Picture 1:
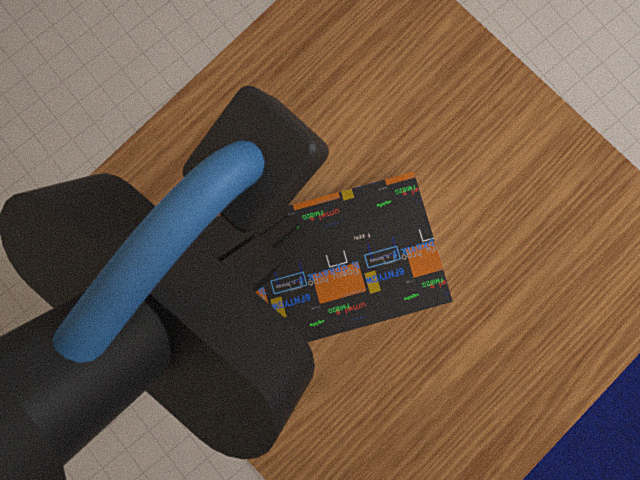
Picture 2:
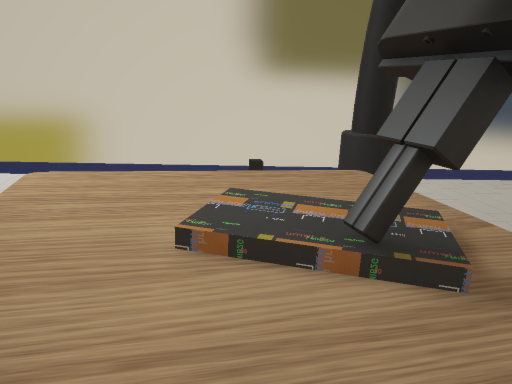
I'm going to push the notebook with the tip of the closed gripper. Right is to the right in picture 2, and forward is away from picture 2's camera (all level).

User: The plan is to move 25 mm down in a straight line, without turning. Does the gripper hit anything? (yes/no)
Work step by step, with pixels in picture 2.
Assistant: Path of the gripper's tip: [359, 233] to [353, 280]
Height above the table: 18 mm to -7 mm
After 4 mm, a finger hits the notebook at [374, 251].
Answer: yes
